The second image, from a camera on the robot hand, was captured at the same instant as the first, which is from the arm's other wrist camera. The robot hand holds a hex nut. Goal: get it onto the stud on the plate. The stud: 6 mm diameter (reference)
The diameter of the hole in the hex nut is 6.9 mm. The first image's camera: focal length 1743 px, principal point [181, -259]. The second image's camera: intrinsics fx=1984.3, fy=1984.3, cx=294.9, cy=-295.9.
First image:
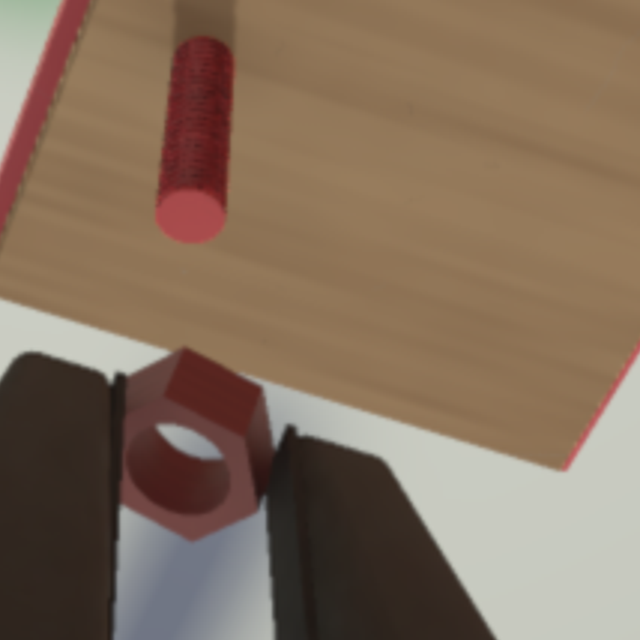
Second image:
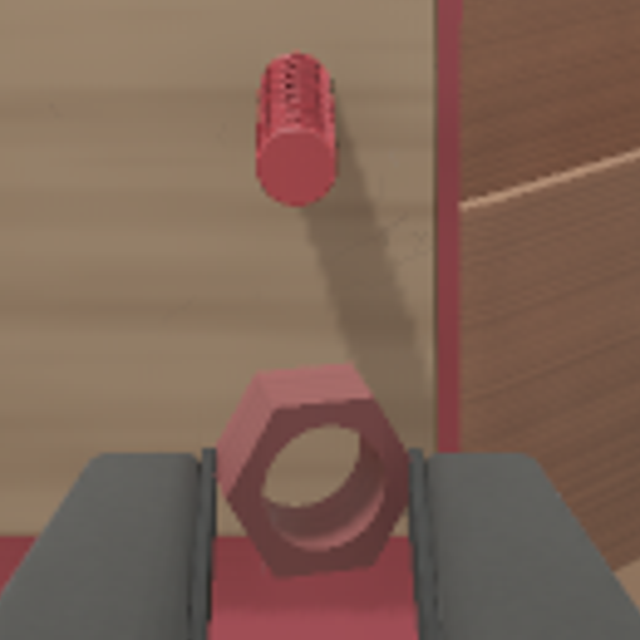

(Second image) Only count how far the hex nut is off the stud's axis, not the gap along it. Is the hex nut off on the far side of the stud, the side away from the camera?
Yes
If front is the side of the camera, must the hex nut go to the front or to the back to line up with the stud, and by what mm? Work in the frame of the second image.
To the front, 7.7 mm.
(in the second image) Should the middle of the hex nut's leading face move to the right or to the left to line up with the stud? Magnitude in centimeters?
Left, 0.03 cm
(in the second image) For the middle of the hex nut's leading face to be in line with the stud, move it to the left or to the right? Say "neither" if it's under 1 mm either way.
neither
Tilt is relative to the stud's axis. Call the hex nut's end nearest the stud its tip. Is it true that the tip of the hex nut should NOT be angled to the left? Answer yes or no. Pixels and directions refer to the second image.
yes
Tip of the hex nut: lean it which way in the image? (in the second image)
Right
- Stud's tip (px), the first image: [190, 217]
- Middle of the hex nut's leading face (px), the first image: [200, 415]
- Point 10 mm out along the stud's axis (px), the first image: [182, 305]
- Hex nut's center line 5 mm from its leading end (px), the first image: [178, 469]
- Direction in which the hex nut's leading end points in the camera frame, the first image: [0.29, -0.33, 0.90]
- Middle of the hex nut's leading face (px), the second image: [302, 447]
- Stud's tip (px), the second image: [296, 167]
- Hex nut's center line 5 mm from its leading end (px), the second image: [324, 487]
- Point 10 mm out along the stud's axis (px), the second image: [296, 213]
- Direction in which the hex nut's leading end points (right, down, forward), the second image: [-0.24, -0.07, 0.97]
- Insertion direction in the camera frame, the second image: [0.00, -0.07, 1.00]
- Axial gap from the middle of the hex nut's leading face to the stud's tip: 2.77 cm
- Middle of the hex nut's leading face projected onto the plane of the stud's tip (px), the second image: [300, 273]
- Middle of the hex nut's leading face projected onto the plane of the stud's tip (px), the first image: [218, 144]
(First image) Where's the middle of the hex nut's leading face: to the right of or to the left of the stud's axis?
Right
